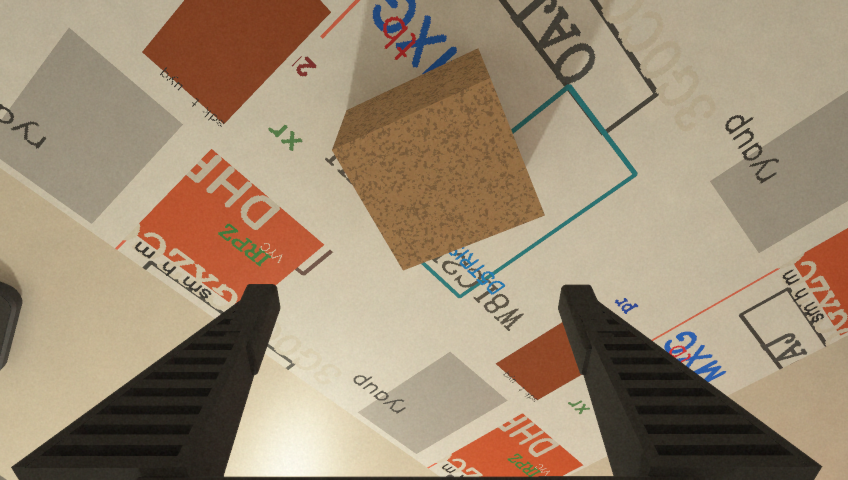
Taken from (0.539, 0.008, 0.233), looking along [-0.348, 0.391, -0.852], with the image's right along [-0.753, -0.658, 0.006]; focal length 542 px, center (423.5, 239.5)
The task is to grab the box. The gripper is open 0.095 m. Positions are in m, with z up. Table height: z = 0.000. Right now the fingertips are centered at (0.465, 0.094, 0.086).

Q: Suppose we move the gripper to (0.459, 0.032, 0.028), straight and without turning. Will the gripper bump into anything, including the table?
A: Yes
